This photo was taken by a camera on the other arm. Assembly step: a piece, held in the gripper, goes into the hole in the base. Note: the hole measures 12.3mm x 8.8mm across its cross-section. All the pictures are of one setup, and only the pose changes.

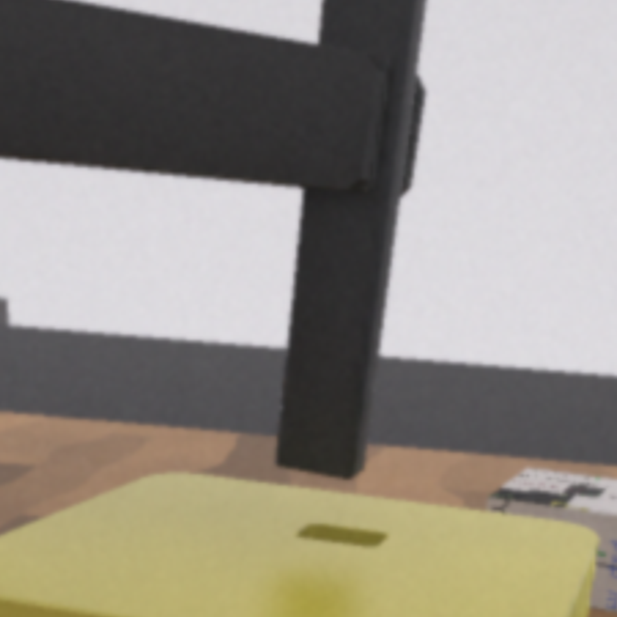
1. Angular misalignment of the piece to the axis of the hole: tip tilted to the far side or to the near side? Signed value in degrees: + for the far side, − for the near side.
1
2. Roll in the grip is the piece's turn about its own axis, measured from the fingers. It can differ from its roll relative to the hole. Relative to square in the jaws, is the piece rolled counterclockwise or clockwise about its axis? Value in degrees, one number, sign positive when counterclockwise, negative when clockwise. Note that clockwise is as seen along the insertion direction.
6
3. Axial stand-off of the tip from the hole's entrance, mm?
8.6 mm

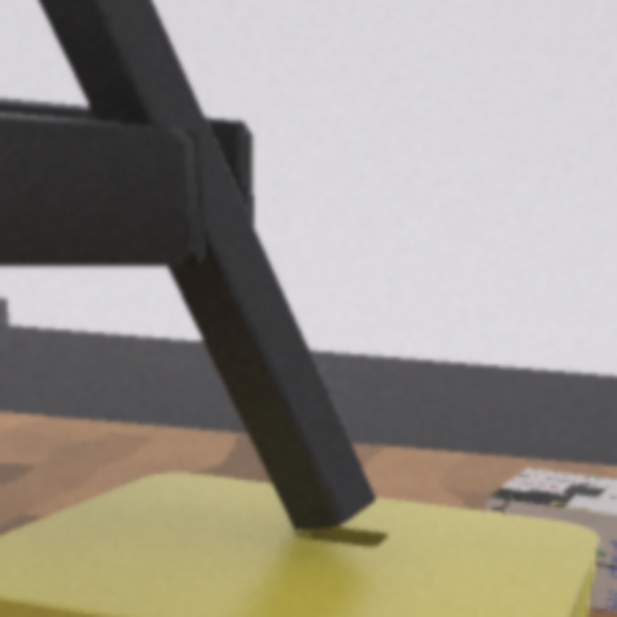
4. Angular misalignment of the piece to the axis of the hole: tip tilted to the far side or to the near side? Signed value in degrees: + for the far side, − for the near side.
2
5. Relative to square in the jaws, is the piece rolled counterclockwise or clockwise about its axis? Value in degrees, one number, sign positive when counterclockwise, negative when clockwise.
-29
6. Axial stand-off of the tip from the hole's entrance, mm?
3.0 mm

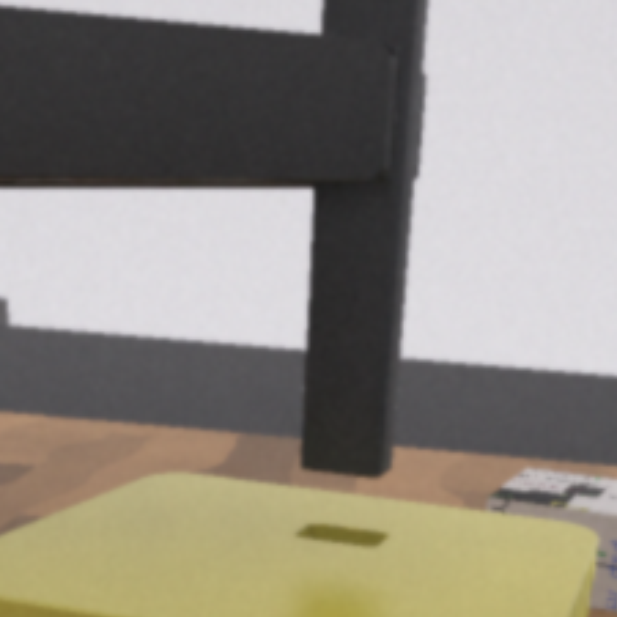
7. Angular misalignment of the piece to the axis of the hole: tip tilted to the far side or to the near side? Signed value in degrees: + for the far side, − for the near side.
0
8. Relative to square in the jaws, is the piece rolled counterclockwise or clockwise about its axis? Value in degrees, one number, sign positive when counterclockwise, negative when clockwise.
0
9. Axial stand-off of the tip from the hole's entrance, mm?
9.5 mm

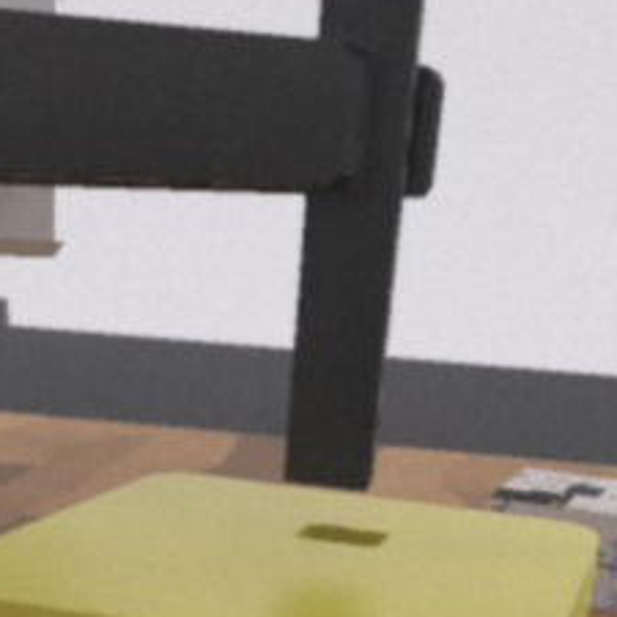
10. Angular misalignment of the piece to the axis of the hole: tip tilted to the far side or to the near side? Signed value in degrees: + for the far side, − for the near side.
1
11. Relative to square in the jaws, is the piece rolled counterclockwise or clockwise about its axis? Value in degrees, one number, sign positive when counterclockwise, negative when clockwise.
26
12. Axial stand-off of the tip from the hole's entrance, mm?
8.5 mm

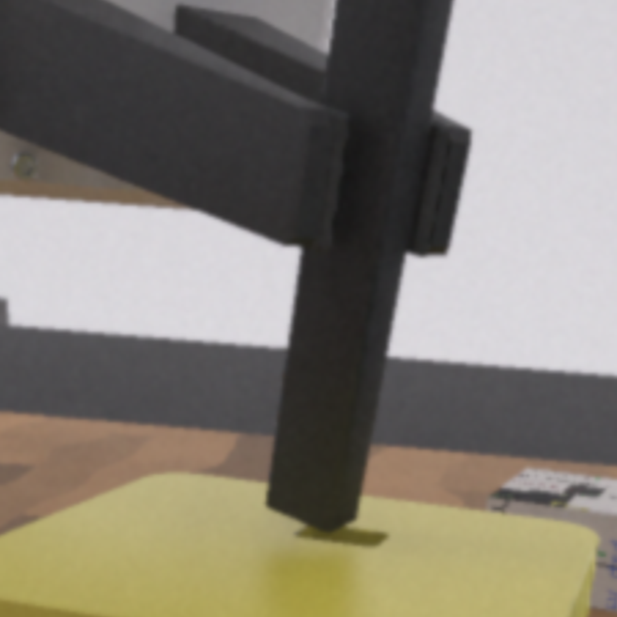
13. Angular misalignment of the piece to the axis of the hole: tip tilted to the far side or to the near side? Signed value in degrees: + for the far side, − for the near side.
10
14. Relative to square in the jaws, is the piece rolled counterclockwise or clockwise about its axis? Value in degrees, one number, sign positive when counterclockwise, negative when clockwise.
31
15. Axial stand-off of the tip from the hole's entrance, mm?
3.0 mm

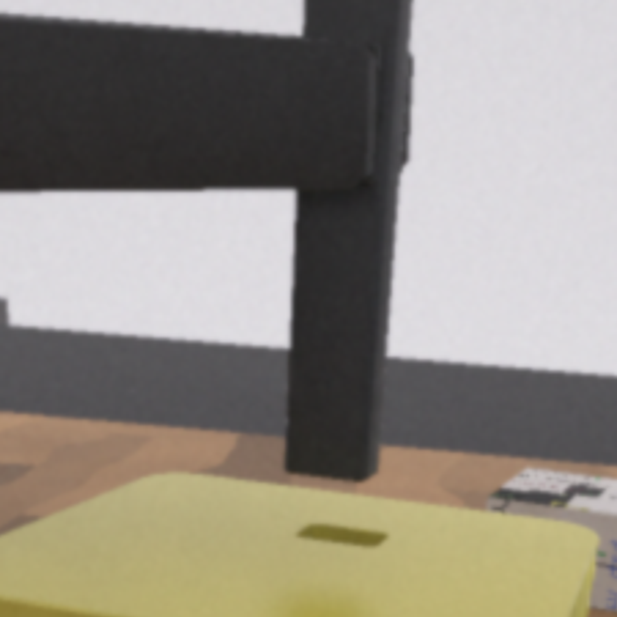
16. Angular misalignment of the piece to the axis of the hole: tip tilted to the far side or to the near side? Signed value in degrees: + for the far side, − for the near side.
0
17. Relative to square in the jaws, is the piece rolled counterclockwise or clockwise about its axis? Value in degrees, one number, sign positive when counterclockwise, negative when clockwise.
0
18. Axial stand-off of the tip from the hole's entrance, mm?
9.7 mm

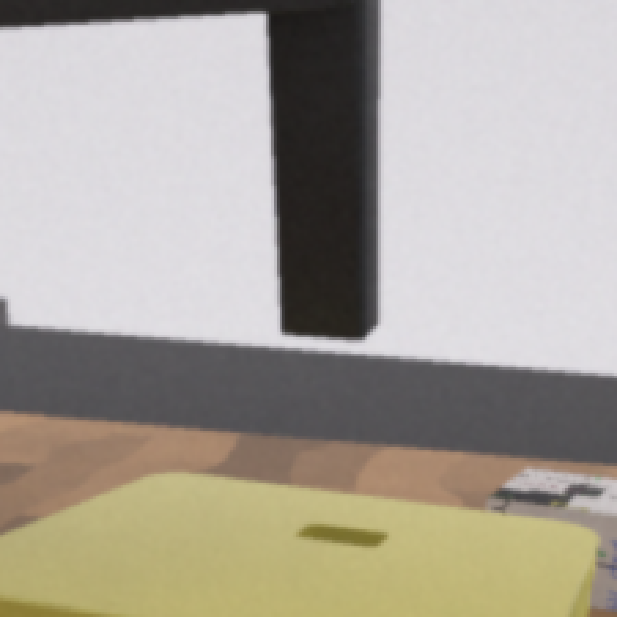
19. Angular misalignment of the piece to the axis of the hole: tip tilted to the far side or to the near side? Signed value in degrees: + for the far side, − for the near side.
12
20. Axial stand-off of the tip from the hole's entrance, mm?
28.5 mm

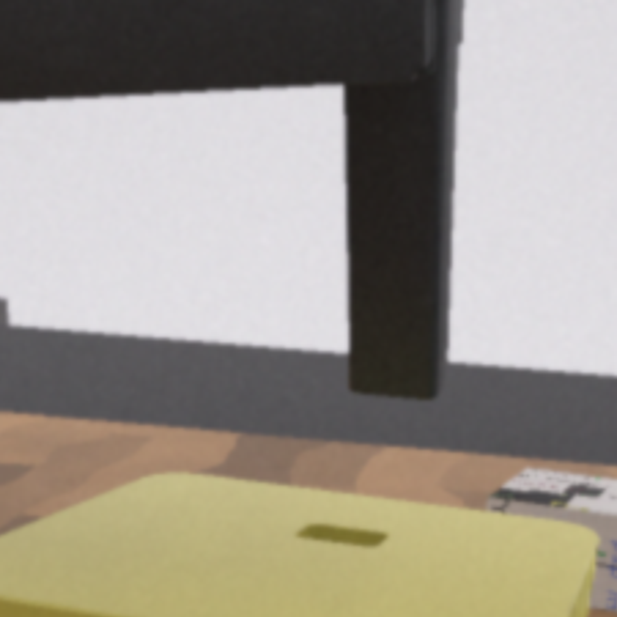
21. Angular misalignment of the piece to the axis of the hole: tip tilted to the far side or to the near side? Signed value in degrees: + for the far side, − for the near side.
14
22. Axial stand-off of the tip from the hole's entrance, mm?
22.3 mm
